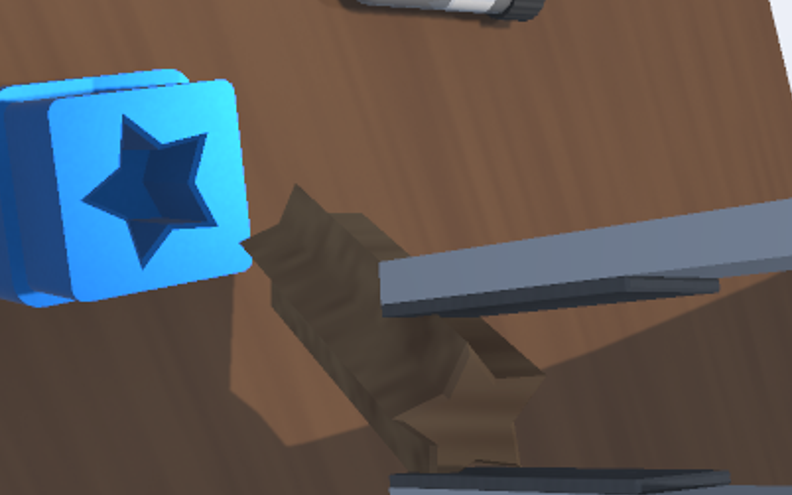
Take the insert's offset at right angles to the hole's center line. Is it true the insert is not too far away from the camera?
No
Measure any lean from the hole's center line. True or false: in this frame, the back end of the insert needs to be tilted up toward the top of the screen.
True
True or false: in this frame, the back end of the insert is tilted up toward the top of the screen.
False
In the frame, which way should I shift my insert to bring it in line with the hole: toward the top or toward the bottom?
top
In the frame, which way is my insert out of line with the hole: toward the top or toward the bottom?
bottom
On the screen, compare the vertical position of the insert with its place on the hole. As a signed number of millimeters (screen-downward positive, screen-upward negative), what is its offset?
+5.1 mm
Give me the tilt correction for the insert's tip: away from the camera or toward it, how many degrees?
Toward the camera, 10°
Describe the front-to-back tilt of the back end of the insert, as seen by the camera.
Leaning toward the camera
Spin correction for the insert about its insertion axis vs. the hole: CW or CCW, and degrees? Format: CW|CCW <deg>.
CCW 11
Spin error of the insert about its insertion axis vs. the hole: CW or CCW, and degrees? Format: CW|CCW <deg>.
CW 11
